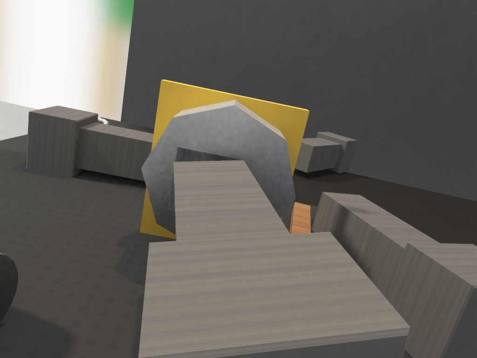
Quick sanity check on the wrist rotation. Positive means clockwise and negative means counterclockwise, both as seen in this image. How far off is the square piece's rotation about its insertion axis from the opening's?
-10.1°

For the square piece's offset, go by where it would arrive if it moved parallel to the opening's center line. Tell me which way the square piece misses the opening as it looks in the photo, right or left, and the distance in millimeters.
Right, 3.1 millimeters

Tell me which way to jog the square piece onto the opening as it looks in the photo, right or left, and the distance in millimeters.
Left, 3.1 millimeters

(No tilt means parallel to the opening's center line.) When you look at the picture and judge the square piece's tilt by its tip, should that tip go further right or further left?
The tip should go further right.

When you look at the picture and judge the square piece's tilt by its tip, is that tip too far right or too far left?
The tip is too far left.
